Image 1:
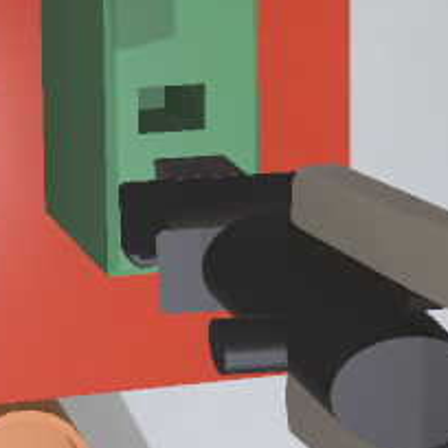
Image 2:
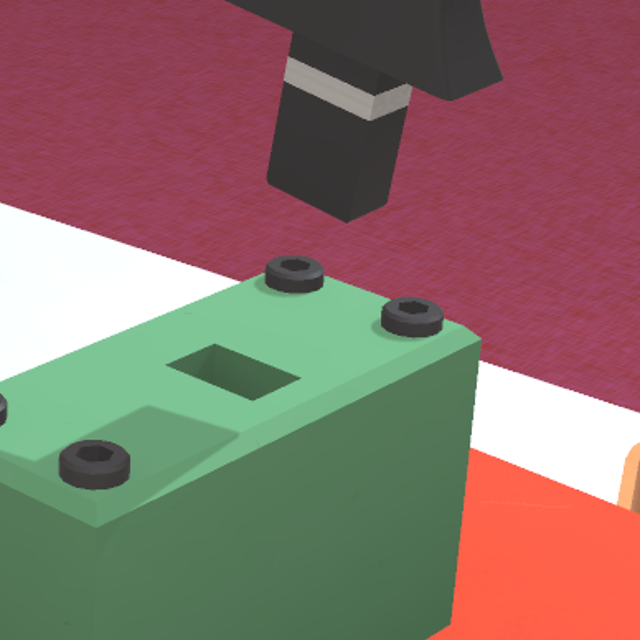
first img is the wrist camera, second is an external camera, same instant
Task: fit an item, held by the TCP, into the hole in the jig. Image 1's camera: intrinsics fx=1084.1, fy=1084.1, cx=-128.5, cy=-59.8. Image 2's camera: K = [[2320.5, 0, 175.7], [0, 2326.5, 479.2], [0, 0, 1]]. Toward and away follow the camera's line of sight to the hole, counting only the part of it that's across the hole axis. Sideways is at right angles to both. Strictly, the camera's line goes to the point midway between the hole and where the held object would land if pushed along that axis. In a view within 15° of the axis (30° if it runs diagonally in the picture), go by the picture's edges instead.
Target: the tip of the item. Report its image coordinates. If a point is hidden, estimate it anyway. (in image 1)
(188, 176)

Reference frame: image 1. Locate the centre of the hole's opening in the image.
(172, 108)

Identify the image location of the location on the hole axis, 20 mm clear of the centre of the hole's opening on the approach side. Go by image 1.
(227, 138)

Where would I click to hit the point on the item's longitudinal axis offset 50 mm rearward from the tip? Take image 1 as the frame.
(327, 313)

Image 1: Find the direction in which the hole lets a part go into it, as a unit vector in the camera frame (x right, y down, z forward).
[-0.14, -0.06, 0.99]

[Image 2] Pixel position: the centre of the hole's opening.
(233, 371)

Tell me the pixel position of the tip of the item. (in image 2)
(325, 195)

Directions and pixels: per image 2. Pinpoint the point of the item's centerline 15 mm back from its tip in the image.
(353, 53)

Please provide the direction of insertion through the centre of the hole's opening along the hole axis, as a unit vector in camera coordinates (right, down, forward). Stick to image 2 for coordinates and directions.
[-0.04, 0.89, 0.46]

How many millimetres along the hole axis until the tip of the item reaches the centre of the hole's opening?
19.1 mm

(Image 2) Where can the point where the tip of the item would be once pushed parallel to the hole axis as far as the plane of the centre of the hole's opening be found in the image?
(312, 372)

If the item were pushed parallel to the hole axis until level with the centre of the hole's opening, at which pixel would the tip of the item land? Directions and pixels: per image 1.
(139, 144)

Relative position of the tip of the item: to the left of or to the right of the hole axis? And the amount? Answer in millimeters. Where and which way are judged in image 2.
Right, 8.1 mm

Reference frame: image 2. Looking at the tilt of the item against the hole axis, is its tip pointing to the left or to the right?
Left

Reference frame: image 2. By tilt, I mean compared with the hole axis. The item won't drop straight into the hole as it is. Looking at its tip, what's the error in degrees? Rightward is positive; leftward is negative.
-6.3°

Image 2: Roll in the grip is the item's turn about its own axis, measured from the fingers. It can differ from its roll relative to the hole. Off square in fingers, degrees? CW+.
-4.0°

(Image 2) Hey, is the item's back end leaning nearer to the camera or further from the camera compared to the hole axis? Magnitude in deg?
Nearer, 5.5°

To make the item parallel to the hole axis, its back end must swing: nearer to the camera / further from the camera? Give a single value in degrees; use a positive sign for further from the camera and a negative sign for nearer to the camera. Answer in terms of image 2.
5.5

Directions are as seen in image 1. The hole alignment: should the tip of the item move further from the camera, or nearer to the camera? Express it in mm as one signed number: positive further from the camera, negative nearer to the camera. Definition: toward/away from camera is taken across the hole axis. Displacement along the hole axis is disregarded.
1.8

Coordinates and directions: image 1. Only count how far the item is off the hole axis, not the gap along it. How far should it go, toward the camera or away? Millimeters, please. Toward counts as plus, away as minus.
-1.8 mm
